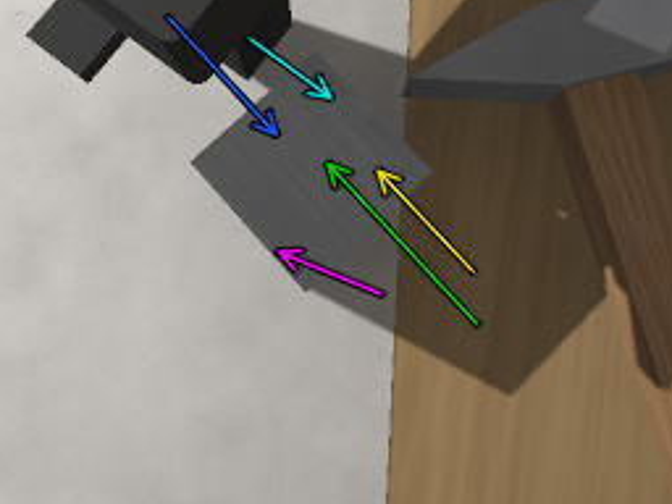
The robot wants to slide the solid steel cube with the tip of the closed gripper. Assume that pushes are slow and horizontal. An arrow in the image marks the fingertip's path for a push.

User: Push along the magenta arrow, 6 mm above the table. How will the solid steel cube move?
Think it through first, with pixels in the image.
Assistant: The push goes from [381, 294] to [279, 252].
In the image, it goes mostly left.
The center of mass is at [311, 176]. Projected to the push's height, it's at [311, 183].
The push's line passes below the center of mass.
Pushing left, below the center of mass, turns it clockwise.
Answer: It slides, and turns clockwise by about 30° (seen from above).
